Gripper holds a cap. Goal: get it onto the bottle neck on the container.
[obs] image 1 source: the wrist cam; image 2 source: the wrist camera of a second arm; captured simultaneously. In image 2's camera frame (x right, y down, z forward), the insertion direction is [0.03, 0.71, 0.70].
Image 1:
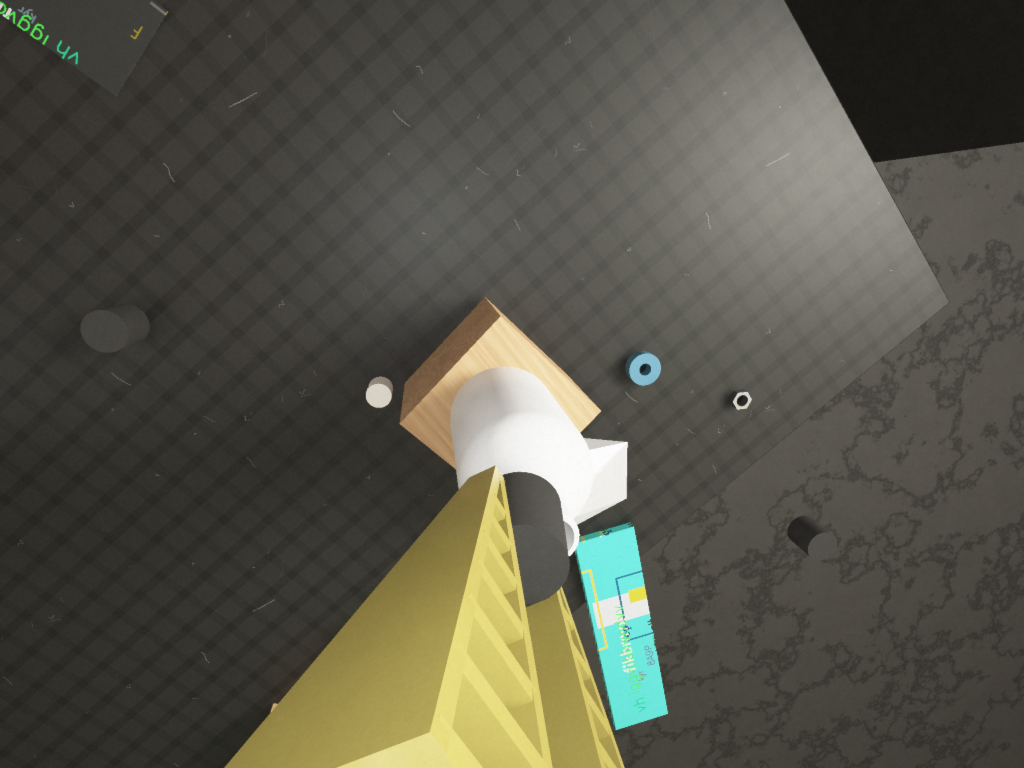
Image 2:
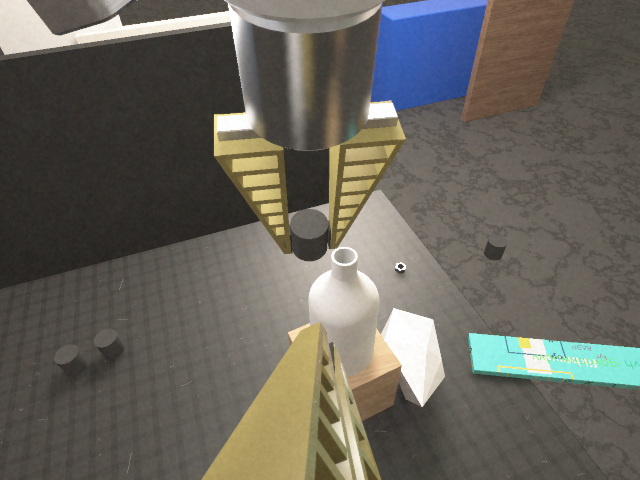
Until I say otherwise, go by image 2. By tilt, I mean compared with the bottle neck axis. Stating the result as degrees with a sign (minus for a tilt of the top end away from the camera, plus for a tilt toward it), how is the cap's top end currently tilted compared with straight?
+10°
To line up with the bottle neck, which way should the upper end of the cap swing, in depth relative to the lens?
Away from the lens
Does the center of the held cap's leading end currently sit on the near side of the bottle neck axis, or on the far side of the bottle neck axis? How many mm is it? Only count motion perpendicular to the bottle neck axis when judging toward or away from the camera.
5 mm to the near side
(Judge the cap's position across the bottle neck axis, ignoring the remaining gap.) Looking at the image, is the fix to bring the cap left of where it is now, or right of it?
The fix is to bring it right.
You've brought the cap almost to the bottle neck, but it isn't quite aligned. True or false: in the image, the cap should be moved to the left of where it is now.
False
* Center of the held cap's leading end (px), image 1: [519, 507]
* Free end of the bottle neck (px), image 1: [551, 539]
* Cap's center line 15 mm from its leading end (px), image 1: [520, 538]
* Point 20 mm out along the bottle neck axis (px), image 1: [565, 574]
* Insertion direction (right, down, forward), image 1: [-0.15, -0.27, 0.95]
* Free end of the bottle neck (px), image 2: [344, 255]
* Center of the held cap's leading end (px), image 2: [309, 246]
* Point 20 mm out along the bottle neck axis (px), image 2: [344, 236]
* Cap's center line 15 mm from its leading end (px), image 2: [309, 233]
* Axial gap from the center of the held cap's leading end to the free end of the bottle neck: 16 mm
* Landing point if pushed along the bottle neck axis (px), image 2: [310, 262]
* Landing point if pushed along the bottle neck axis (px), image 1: [511, 484]
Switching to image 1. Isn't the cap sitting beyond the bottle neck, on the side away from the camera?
No
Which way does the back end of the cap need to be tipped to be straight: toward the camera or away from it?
The back end needs to be tipped toward the camera.
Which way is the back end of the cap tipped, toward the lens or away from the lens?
Away from the lens
